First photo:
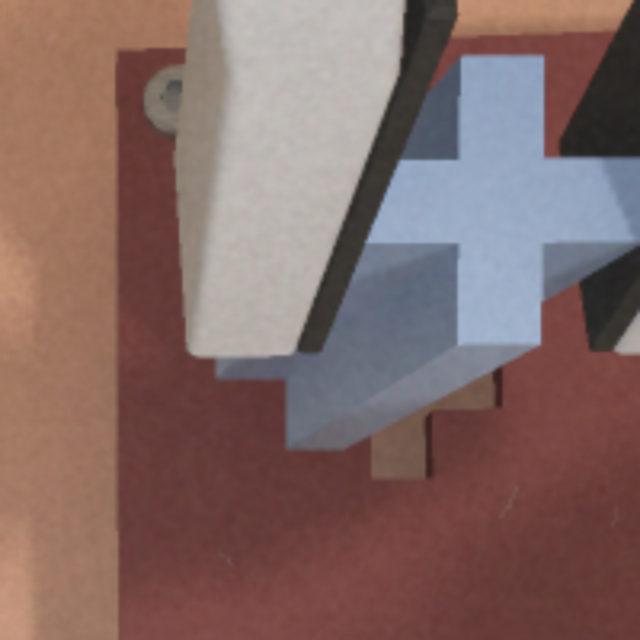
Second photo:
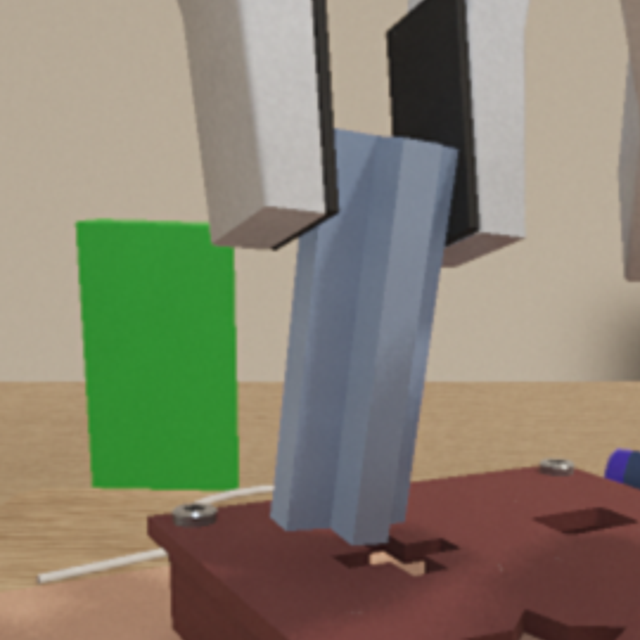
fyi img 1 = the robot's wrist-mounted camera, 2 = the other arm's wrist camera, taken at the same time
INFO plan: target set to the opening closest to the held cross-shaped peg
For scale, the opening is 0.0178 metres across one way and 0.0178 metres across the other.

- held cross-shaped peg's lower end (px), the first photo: x=315, y=349
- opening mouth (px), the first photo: x=400, y=380
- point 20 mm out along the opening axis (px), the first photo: x=451, y=315
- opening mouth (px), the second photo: x=397, y=552
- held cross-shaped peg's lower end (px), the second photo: x=338, y=519
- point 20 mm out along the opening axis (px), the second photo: x=401, y=409
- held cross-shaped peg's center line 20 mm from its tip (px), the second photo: x=356, y=372
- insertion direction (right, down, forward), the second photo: [-0.04, 0.96, 0.27]
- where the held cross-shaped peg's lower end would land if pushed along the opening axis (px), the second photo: x=338, y=558
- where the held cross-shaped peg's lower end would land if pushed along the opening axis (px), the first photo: x=306, y=365
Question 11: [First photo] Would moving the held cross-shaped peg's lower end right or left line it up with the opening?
right
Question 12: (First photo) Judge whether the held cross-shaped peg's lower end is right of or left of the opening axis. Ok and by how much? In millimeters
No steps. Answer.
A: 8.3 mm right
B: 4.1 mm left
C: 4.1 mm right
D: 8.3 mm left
D
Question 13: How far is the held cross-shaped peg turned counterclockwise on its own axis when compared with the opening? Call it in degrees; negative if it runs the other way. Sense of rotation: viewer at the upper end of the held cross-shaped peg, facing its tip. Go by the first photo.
0
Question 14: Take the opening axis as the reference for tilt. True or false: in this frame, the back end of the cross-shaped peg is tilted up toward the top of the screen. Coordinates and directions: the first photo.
False
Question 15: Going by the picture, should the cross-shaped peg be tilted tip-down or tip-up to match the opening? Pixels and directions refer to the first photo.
tip-down
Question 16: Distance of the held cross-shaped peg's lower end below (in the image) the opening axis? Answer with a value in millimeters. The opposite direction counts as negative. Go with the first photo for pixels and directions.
-1.6
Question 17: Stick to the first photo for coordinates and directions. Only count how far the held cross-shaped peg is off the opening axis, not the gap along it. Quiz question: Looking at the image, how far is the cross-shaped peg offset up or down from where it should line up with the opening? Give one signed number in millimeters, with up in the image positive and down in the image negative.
+1.6 mm
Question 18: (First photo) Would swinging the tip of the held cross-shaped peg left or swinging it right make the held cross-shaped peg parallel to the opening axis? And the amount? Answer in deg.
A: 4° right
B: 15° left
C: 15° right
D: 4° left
A
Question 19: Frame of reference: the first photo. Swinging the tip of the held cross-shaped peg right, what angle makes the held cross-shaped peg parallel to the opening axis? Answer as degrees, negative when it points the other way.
4
